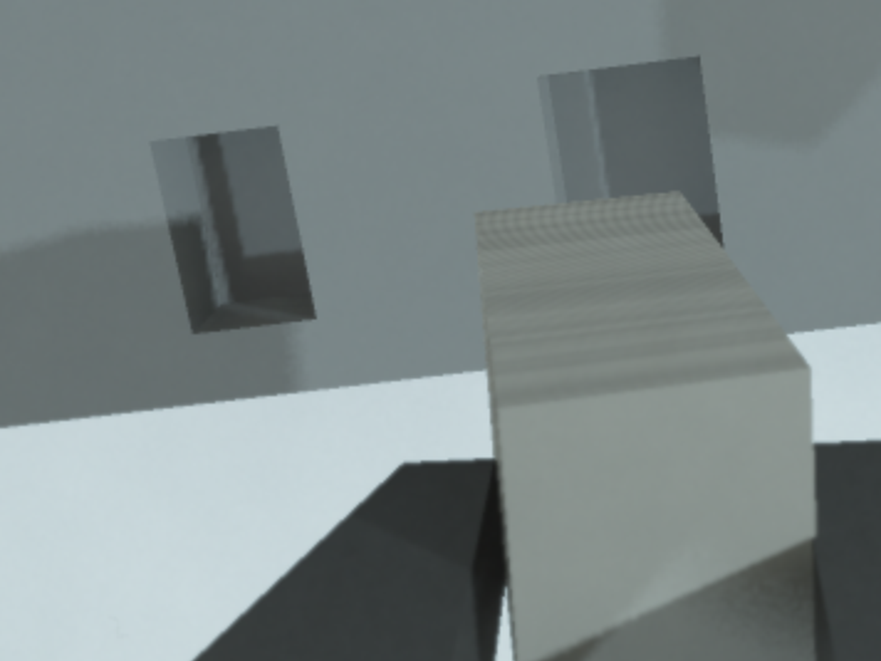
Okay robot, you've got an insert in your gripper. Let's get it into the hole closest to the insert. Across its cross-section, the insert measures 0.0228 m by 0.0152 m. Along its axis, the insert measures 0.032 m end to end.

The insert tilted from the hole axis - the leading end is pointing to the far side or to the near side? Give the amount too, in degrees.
Far side, 3 degrees
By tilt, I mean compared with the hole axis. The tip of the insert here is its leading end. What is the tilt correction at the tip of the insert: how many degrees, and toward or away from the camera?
3° toward the camera
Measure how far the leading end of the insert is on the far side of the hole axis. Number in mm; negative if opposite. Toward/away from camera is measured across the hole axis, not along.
+4.6
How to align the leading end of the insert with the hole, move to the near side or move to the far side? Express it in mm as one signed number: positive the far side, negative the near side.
-4.6
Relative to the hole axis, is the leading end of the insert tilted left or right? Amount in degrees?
Left, 11 degrees
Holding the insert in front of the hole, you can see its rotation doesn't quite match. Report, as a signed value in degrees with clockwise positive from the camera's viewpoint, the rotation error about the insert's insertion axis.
+5 degrees
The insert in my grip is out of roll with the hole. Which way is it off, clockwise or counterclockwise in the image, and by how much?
Clockwise, by 5°.
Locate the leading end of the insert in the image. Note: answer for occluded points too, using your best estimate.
(587, 347)
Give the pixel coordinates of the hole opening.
(634, 182)
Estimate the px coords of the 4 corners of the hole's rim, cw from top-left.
(536, 76), (699, 55), (728, 284), (571, 303)
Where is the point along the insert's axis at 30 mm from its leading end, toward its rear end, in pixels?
(662, 580)
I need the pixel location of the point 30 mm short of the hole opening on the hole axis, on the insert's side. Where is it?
(621, 302)
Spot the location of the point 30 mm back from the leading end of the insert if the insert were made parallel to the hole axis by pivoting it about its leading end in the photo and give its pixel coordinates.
(546, 600)
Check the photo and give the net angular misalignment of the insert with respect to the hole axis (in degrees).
11 degrees
